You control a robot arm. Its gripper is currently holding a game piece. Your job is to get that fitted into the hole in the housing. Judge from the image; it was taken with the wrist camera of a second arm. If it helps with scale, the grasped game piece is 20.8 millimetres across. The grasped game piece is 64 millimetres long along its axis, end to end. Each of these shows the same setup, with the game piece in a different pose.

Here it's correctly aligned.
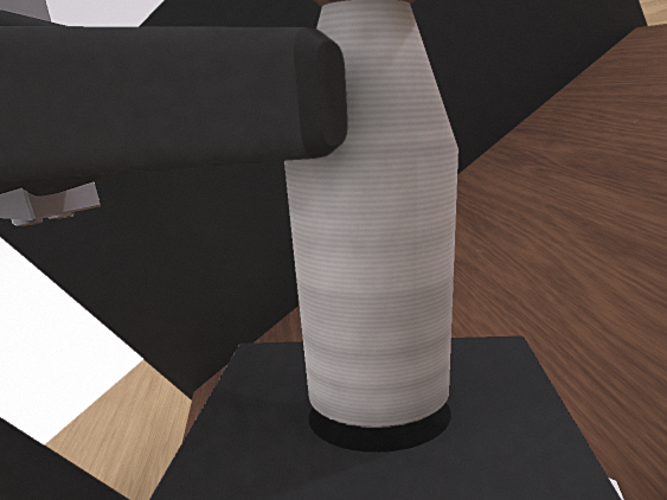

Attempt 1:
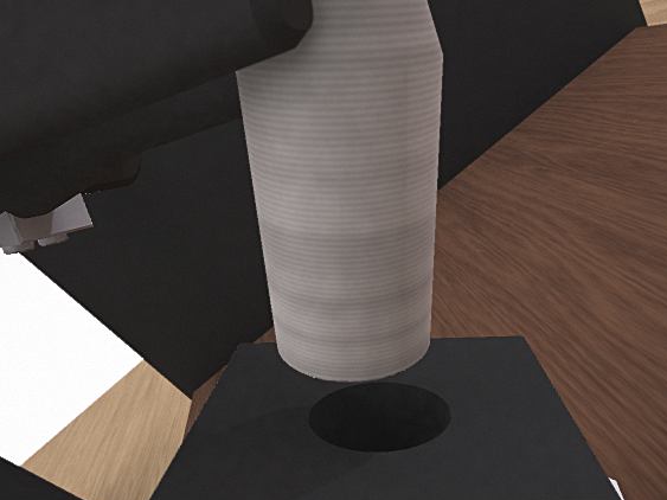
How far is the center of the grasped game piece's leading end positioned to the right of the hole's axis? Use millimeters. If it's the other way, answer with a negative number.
-3
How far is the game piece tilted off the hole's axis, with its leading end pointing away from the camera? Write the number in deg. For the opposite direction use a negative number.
8
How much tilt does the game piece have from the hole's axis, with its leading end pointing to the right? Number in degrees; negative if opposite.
0
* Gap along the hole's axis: 13 mm

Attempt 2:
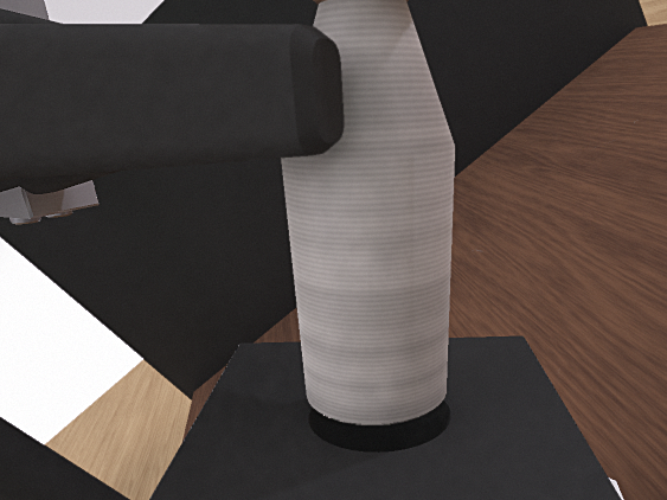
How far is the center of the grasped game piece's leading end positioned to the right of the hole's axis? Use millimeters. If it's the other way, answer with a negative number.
0
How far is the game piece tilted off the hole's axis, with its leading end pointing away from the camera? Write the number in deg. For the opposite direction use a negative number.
0
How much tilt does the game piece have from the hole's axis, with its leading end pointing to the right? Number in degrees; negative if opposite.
0
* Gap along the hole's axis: 4 mm

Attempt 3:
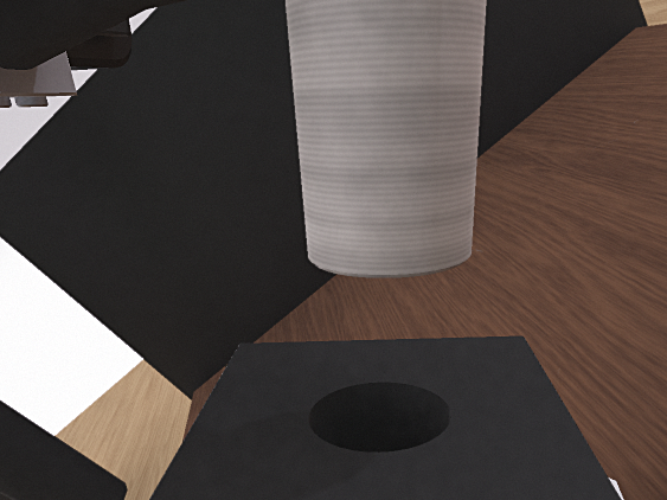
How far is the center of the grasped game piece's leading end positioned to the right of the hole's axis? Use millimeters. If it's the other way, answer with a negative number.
2
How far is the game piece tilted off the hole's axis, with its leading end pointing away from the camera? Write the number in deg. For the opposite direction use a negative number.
1
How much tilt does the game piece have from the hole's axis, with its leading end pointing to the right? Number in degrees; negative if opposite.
0
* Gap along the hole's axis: 24 mm

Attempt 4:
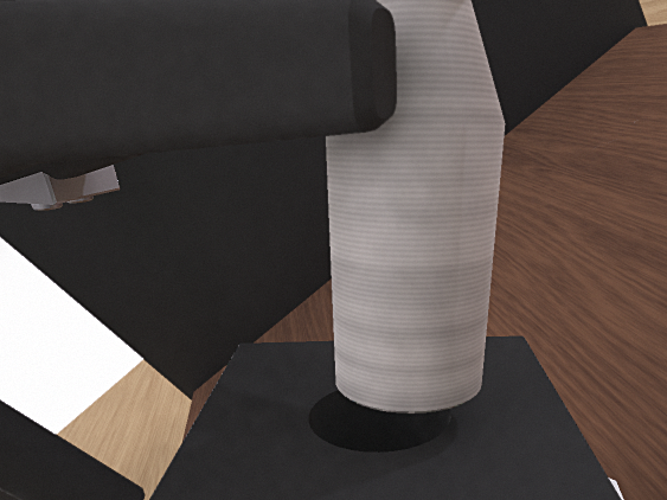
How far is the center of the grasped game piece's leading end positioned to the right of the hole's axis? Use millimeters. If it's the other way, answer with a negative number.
4
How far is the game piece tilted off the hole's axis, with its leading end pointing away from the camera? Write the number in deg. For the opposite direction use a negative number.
-3
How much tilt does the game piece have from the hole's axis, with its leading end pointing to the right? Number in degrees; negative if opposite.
-2
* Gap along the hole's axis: 6 mm

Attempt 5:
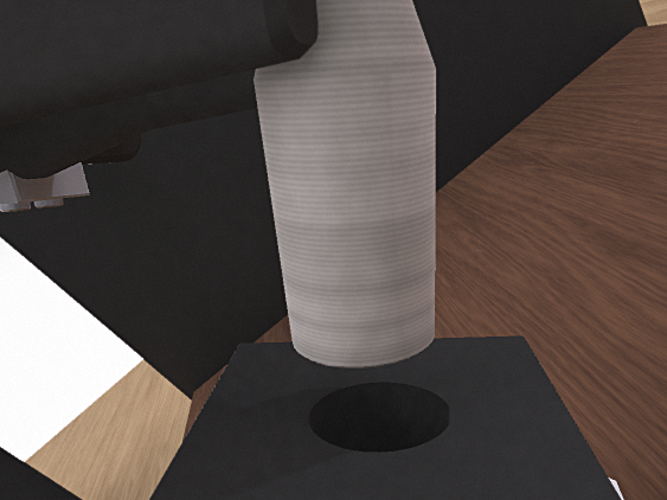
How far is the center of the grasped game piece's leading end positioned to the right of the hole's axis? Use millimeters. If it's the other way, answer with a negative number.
-2
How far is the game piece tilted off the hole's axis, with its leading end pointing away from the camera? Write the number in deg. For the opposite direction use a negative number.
3
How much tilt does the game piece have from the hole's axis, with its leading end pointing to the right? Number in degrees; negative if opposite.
1
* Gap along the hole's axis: 11 mm

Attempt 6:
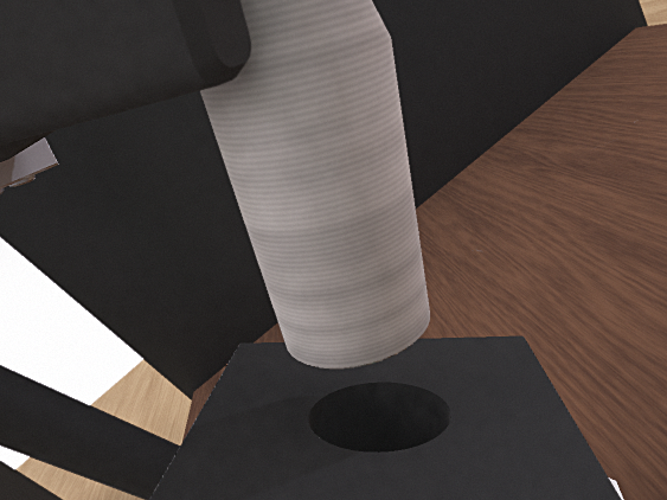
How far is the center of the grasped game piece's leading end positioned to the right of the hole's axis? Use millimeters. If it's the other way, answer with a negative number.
-3
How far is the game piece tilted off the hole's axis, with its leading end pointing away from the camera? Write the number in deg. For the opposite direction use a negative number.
9
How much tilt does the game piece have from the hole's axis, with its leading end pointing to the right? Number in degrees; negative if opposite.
9
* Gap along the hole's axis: 13 mm
